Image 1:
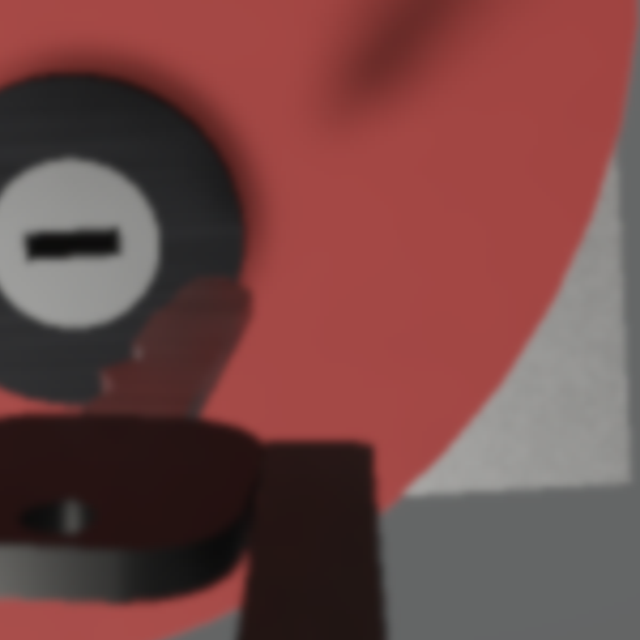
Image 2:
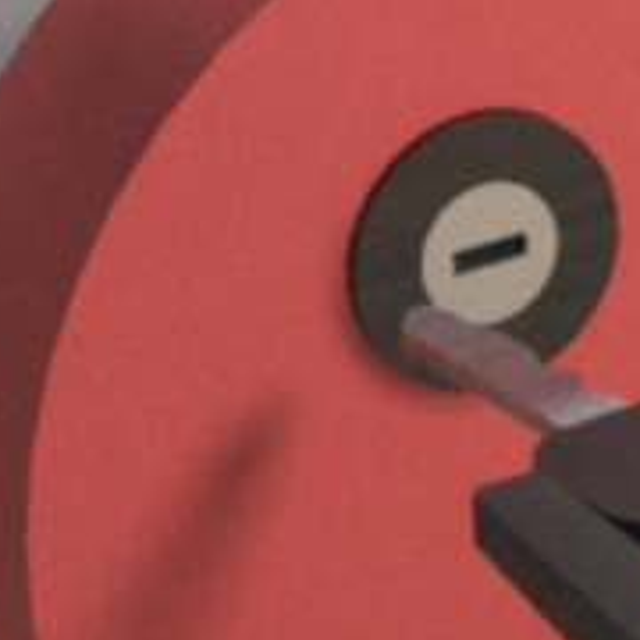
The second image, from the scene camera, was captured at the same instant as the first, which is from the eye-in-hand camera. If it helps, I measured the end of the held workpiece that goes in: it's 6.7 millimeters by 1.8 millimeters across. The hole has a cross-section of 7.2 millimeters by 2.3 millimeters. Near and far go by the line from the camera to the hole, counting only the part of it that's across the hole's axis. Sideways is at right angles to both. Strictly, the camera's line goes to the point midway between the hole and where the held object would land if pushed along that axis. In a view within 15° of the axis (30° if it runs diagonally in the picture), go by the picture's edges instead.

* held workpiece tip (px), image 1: (212, 289)
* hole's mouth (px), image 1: (72, 244)
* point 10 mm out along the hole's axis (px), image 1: (53, 285)
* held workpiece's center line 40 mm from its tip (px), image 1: (71, 521)
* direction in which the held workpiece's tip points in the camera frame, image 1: [0.11, -0.16, 0.98]
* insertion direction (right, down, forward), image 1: [0.00, -0.16, 0.99]
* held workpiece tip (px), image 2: (419, 317)
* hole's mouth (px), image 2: (490, 253)
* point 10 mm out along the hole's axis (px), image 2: (541, 290)
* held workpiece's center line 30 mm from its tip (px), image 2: (622, 438)
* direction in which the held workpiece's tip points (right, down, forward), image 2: [-0.62, -0.17, 0.77]
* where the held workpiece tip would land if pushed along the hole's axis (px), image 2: (371, 278)
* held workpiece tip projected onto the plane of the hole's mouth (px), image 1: (222, 248)
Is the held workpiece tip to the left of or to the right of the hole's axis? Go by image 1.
right
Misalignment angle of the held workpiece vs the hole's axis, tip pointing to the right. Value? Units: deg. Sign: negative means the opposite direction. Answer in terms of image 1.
+6
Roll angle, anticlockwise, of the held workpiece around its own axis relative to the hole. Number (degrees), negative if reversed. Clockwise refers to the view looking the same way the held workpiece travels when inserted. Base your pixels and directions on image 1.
-3
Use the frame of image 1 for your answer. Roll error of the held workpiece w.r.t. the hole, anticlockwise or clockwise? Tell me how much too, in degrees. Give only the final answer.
clockwise, 3 degrees
